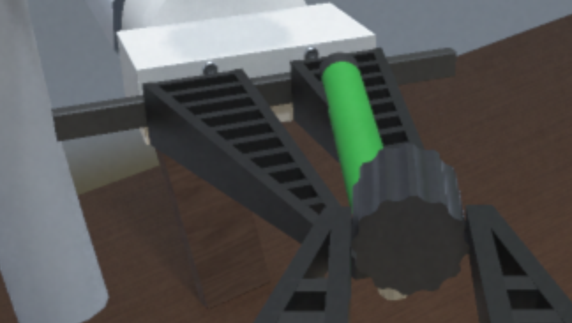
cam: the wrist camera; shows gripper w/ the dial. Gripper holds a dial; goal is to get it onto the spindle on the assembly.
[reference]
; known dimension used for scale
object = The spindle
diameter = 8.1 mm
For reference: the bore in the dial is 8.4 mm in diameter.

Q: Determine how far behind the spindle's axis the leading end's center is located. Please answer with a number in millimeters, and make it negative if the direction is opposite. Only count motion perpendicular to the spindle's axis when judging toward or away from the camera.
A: -26.9
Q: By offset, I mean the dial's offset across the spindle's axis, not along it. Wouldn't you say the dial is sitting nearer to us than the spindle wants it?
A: Yes
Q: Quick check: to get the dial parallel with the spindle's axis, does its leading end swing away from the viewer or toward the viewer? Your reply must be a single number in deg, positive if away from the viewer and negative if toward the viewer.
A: -3.9
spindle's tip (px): [396, 287]
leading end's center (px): [405, 191]
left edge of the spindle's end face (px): [382, 291]
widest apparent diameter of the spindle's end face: 30 px
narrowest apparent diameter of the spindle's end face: 24 px
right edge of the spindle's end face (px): [411, 282]
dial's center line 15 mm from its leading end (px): [409, 232]
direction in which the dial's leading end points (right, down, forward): [0.04, -0.44, 0.90]
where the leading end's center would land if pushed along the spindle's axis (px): [399, 173]
